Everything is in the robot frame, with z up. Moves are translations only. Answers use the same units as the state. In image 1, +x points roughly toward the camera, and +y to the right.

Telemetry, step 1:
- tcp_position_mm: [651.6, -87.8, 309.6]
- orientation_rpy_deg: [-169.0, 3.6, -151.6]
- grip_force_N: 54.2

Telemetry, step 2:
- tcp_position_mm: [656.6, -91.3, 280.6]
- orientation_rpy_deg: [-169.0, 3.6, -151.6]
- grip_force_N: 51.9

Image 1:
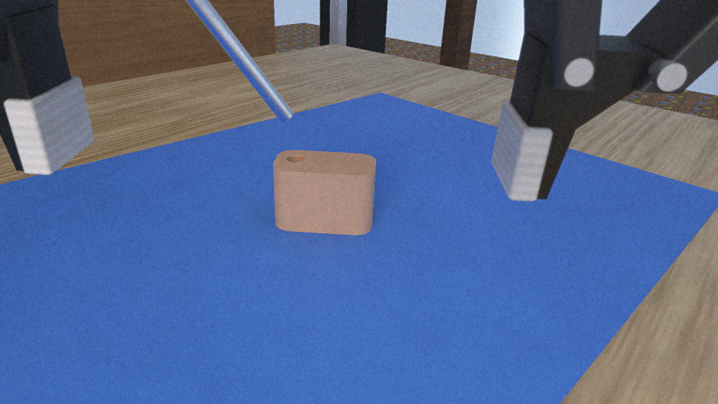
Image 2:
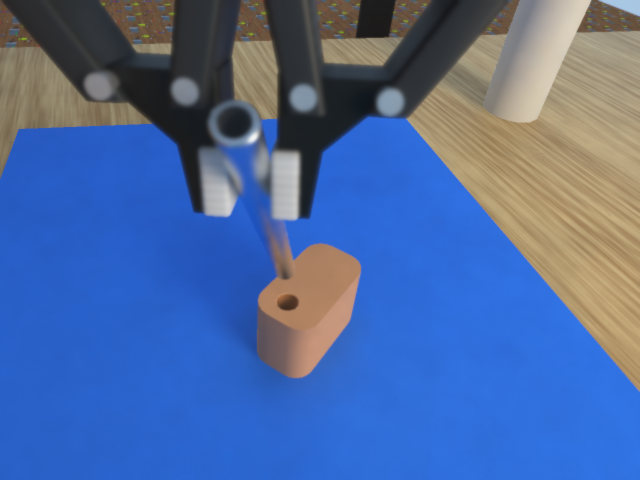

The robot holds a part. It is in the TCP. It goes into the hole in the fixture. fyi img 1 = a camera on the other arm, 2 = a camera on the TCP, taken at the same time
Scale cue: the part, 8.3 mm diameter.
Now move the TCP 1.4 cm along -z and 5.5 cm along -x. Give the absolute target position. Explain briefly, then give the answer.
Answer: Now at [656.6, -91.3, 280.6]
Move by [-55.0, 0.0, -14.0]
x: 656.6 - 55.0 = 601.6
y: -91.3 + 0.0 = -91.3
z: 280.6 - 14.0 = 266.6
So: [601.6, -91.3, 266.6]
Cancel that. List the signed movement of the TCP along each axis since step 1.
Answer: [5.0, -3.5, -29.0]
